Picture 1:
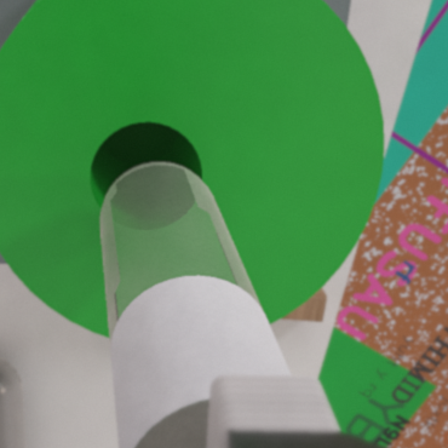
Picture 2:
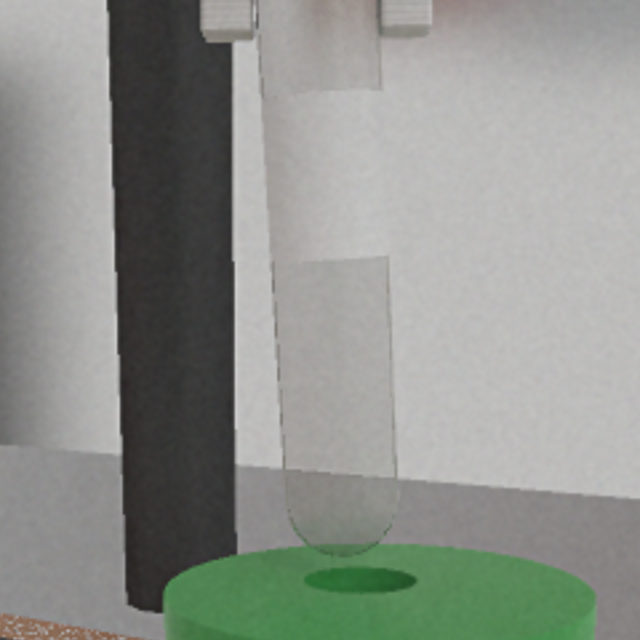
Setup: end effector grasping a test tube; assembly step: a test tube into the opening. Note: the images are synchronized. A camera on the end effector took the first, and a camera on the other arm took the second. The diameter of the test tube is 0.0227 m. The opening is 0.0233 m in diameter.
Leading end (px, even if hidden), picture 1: x=153, y=201
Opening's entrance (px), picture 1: x=146, y=177
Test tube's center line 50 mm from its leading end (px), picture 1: x=183, y=318
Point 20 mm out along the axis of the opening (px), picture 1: x=151, y=207
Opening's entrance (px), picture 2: x=360, y=579
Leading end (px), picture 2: x=344, y=553
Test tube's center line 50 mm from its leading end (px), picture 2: x=331, y=304
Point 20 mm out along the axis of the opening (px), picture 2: x=360, y=483
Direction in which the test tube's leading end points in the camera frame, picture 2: [0.07, 0.97, 0.24]
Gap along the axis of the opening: 5.8 mm
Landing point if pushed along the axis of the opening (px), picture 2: x=344, y=581
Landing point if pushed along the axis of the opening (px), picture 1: x=152, y=192
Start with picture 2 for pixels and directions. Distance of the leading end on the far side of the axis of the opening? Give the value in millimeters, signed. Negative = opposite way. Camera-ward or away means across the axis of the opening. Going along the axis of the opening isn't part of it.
-1.5
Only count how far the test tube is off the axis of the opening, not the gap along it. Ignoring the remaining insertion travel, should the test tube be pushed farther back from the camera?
Yes.
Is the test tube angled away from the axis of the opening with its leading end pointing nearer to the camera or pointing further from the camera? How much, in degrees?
Further, 2 deg
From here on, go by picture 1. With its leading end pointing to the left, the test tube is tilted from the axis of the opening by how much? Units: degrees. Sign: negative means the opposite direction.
+1
